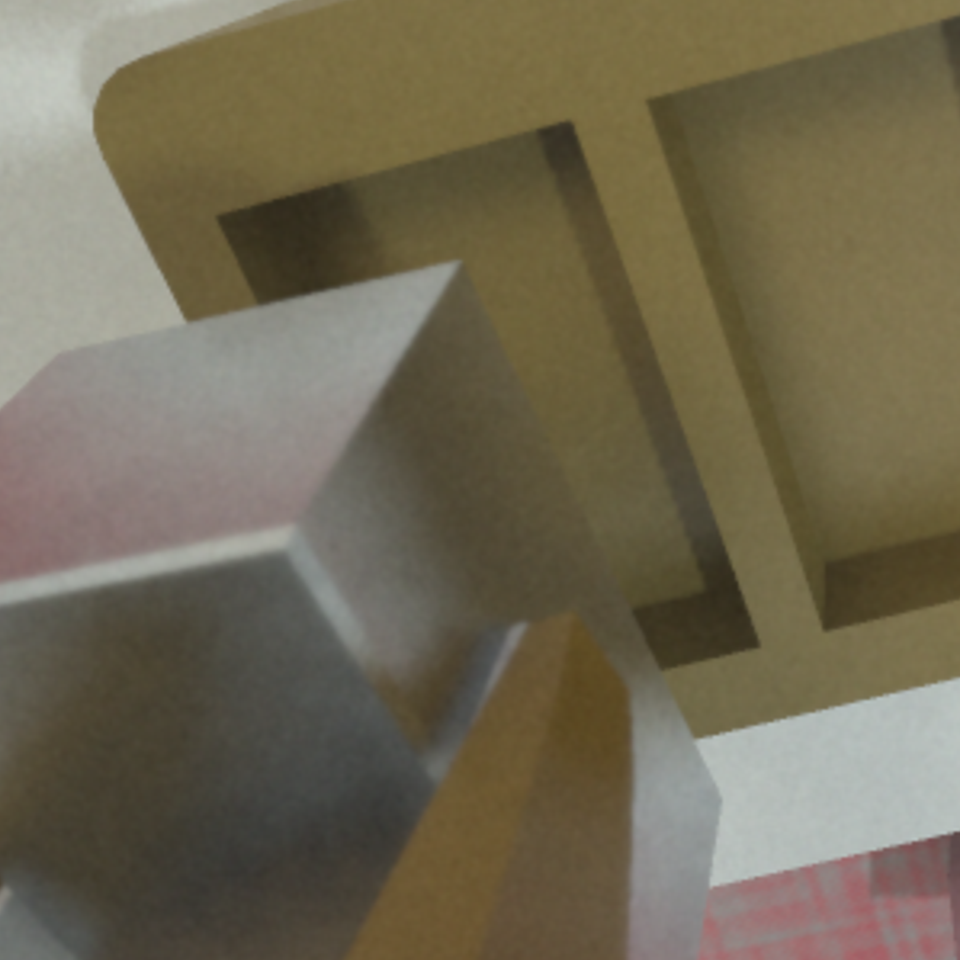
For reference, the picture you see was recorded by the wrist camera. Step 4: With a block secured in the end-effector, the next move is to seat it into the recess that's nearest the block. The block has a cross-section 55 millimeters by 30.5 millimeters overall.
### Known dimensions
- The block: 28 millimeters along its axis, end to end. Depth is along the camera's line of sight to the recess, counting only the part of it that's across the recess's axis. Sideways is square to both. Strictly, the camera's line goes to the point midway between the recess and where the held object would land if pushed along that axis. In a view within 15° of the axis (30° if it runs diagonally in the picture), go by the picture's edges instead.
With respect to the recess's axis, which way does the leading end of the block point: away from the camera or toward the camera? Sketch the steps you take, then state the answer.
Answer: If it were straight, the block would be seen about 37° from end-on
It's seen about 47° from end-on
Its rear end leans 47 - 37 = 10° away from the camera, so its leading end points toward the camera
=> Toward
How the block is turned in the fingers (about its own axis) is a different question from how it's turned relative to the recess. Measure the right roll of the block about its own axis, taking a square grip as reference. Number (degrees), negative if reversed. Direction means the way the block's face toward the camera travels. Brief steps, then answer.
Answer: Across its leading end, its midline runs from (265, 625) to (603, 561)
Square in the fingers, that would run from (280, 643) to (591, 541)
So it's rolled about 8° right
=> +8
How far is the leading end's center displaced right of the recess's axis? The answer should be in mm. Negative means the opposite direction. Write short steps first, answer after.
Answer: Leading end at (430, 594), recess at (509, 448)
Gap along the axis ≈ 25.8 mm
Pushed straight in, it lands at (507, 443)
Its miss has a component of 4.0 px left
Scale that way ≈ 10.52 px/mm
Offset = 4.0 / 10.52 = 0.4 mm
=> -0.4
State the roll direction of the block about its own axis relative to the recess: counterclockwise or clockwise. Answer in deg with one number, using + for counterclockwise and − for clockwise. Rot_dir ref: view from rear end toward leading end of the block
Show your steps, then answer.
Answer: Across its leading end, its midline runs from (265, 625) to (603, 561)
Matched to the recess, that would run from (265, 625) to (603, 561)
So it's rolled about 0°
=> 0
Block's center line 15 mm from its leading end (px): (361, 745)
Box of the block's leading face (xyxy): [79, 266, 713, 836]
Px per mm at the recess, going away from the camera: 9.0
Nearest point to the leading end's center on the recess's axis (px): (433, 600)
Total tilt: 10 deg
